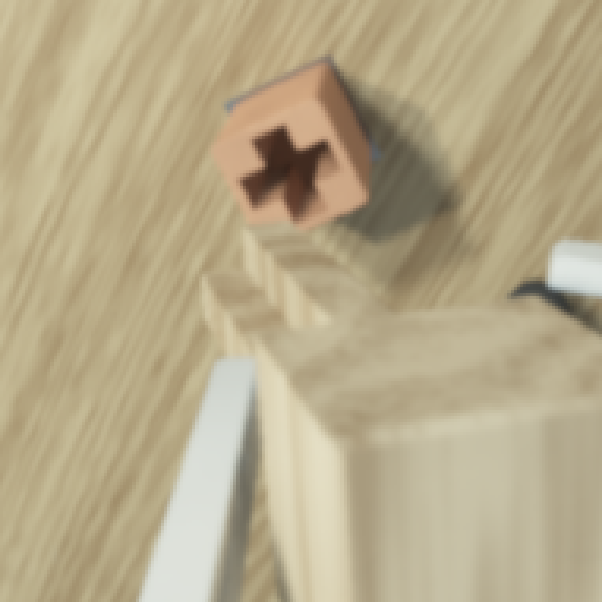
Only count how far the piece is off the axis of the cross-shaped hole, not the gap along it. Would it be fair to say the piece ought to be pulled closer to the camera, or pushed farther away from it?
pushed
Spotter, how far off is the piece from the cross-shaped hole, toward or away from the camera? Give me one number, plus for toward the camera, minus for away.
+6.7 mm
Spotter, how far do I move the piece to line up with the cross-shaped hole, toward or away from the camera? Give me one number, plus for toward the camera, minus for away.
-6.7 mm
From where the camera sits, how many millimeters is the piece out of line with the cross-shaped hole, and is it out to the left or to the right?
2.2 mm, to the right
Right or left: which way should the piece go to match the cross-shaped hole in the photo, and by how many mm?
Left, 2.2 mm
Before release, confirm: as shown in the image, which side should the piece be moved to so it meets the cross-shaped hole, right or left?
Left
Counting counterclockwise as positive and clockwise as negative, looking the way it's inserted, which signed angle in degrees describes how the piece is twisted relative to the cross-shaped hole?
-24°
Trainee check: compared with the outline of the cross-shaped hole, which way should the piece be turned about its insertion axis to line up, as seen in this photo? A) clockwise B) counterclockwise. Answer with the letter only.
B
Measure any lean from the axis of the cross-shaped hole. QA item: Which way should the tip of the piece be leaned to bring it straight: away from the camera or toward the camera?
The tip should be leaned 12° toward the camera.
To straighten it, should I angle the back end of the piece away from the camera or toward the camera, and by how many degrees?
Away from the camera, 12 degrees
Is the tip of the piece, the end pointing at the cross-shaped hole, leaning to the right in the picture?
No
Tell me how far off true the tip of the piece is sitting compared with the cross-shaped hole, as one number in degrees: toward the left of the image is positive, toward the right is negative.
15°
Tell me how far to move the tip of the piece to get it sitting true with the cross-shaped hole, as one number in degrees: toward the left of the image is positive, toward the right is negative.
-15°
